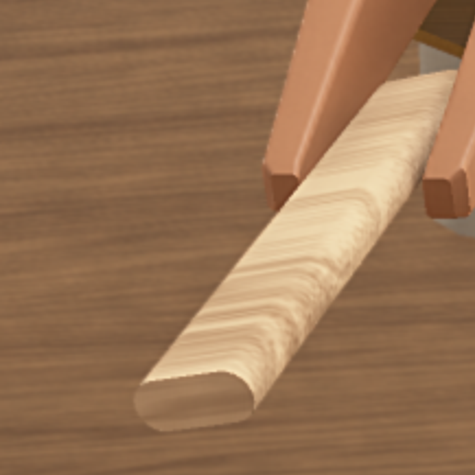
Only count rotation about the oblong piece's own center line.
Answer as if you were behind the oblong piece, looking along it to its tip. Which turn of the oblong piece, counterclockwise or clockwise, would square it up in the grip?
counterclockwise
